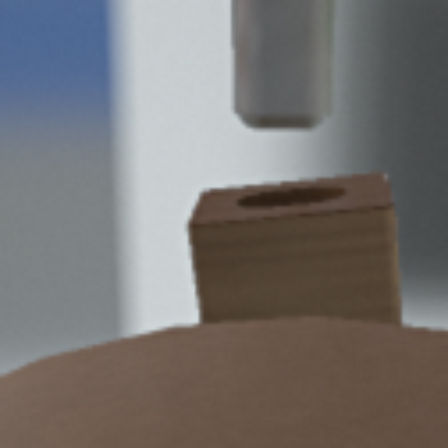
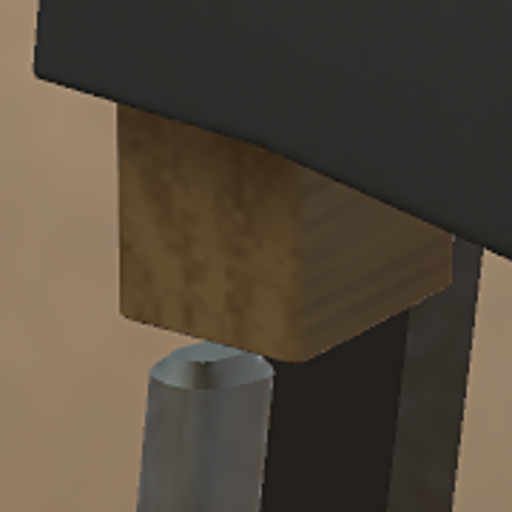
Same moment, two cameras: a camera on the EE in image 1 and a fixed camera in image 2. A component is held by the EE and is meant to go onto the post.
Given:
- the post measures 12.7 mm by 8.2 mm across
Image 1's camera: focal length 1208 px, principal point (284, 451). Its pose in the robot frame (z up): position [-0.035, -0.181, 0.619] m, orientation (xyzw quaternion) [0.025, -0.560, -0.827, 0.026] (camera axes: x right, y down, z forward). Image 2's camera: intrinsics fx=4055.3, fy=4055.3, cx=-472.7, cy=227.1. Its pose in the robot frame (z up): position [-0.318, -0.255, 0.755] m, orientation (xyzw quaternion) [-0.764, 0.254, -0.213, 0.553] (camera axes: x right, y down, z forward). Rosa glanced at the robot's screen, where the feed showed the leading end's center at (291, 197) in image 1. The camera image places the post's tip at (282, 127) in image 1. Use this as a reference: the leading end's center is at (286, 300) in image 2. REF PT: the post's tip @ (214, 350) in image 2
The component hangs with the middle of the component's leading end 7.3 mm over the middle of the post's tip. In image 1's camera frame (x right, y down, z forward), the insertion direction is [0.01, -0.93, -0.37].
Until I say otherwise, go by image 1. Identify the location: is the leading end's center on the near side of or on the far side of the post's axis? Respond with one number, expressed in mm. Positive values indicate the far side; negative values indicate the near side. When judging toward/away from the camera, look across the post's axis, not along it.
-8.2
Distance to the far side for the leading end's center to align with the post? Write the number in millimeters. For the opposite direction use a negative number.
8.2
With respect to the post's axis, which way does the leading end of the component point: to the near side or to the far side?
near side
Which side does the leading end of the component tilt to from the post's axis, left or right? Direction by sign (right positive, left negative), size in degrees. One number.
-7
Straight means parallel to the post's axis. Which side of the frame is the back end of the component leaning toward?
Right
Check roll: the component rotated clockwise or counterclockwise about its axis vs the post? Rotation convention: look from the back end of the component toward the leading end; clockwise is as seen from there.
counterclockwise
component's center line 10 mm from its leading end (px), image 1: (299, 276)
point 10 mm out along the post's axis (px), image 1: (281, 207)
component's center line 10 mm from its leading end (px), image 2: (286, 194)
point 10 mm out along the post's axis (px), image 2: (224, 245)
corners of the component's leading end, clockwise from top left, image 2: (113, 317), (275, 238), (459, 283), (298, 367)
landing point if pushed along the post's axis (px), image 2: (278, 377)
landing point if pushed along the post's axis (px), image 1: (292, 136)
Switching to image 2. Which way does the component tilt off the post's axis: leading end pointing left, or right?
right
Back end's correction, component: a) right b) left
a
